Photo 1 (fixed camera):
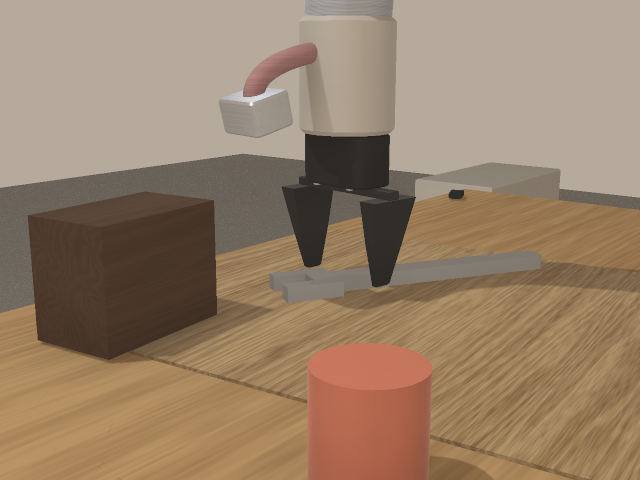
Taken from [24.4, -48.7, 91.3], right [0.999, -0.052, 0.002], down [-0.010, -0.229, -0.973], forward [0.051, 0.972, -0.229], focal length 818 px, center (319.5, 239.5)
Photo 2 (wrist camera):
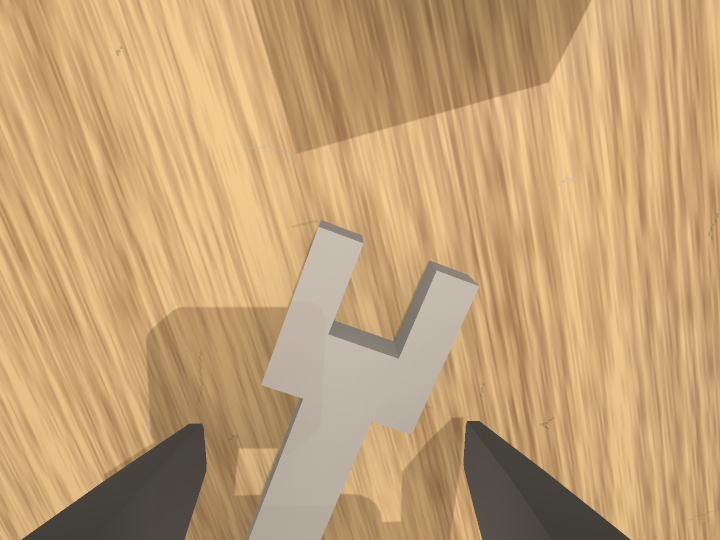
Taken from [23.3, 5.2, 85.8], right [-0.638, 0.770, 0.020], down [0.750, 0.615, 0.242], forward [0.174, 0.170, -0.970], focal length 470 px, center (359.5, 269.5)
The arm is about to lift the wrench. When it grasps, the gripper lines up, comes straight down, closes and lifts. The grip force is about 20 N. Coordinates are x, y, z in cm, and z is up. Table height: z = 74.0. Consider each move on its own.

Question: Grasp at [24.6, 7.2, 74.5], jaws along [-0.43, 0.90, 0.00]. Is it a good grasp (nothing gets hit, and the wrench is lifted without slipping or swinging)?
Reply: No

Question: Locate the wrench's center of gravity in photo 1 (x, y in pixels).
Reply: [403, 273]

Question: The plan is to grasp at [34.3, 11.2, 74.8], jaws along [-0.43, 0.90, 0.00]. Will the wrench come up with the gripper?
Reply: Yes.

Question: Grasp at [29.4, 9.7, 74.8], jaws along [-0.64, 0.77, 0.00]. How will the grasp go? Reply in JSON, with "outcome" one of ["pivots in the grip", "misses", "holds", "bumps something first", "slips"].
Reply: {"outcome": "slips"}

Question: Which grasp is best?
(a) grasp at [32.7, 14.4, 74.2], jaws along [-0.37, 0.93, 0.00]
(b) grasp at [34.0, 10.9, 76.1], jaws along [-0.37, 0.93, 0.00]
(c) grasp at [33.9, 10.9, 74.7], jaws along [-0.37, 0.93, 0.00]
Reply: (c)
